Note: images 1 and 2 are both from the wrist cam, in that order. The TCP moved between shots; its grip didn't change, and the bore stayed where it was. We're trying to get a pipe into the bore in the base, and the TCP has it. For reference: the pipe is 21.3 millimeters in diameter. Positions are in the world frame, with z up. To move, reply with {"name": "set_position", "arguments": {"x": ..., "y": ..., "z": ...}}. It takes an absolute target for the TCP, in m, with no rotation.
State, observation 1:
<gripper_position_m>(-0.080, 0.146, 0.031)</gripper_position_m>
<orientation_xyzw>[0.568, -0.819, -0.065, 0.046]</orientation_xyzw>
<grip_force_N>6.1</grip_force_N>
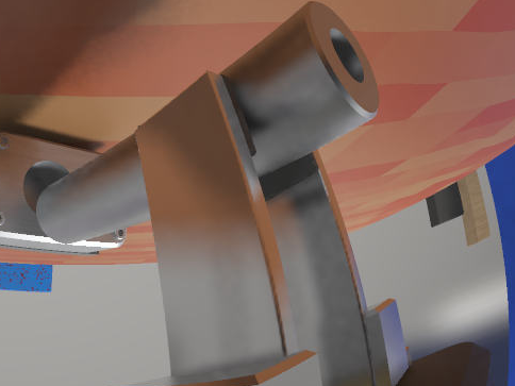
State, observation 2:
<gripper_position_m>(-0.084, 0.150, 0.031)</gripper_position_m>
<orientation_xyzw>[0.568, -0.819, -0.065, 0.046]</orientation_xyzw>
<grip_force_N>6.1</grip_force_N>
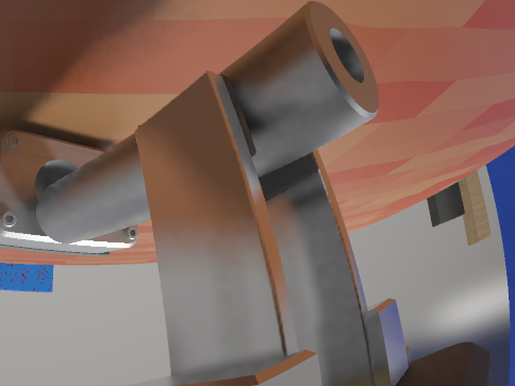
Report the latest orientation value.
[0.568, -0.819, -0.065, 0.046]
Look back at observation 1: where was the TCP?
(-0.080, 0.146, 0.031)
